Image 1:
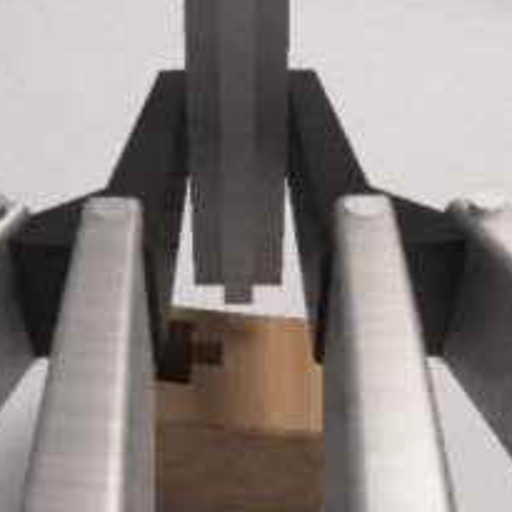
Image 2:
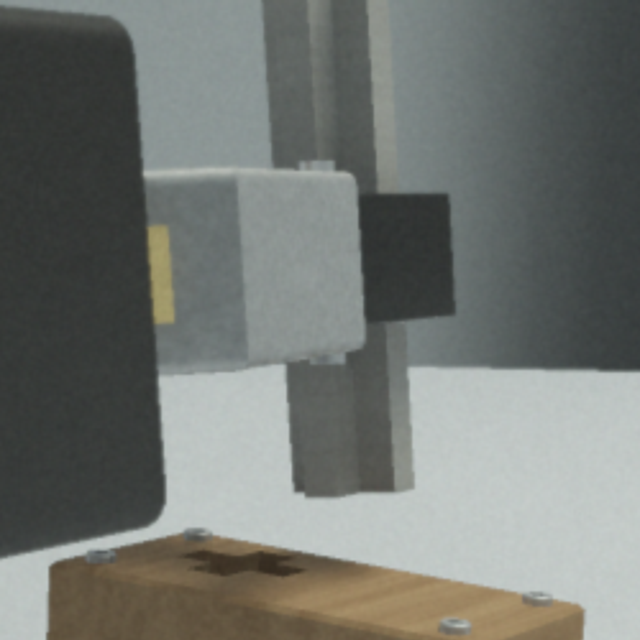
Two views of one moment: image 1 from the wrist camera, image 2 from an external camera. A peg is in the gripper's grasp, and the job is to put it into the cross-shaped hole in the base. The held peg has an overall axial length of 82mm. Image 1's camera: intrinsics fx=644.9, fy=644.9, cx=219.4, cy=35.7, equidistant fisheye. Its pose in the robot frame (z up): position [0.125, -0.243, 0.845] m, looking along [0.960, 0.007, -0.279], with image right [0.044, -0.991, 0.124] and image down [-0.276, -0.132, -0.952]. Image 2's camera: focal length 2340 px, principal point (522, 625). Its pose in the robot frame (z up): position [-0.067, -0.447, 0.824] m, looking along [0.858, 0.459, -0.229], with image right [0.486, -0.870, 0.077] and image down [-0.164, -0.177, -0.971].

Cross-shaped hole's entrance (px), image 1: (176, 349)
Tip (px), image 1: (238, 277)
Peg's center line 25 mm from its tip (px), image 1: (237, 177)
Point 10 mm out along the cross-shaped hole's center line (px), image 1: (180, 315)
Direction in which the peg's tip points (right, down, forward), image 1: [0.02, 0.96, 0.28]
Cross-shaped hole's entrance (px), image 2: (242, 563)
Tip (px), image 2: (353, 491)
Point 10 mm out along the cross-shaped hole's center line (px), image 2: (245, 500)
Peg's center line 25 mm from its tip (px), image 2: (344, 330)
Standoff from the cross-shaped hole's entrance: 12 mm
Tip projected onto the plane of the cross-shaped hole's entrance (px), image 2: (349, 563)
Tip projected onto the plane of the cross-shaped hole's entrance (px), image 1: (230, 316)

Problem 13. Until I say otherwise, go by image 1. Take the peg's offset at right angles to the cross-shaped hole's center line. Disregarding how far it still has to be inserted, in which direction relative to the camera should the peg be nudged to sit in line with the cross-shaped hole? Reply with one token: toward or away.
toward

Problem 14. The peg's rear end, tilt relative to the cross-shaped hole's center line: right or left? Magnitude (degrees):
8 degrees left

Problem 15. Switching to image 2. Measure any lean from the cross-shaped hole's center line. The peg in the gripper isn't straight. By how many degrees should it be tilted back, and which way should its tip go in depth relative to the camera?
4°, tip away from the camera

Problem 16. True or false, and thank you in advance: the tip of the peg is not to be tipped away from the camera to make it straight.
False
